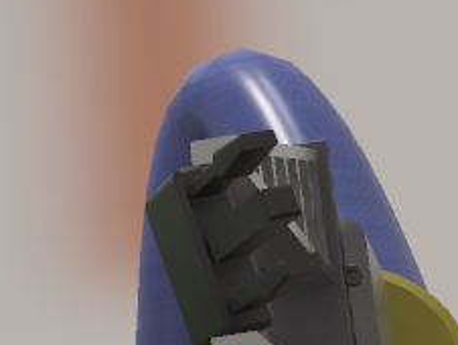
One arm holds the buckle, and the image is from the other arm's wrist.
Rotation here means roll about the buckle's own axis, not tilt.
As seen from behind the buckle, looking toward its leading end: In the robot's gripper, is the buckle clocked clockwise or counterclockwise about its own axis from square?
clockwise
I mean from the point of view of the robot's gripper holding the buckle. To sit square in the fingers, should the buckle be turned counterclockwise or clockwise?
counterclockwise
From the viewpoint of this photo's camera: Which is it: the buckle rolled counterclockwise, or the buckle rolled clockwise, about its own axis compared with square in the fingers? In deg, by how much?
14.3 degrees counterclockwise
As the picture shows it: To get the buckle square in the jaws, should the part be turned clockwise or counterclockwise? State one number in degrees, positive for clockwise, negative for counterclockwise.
+14.3
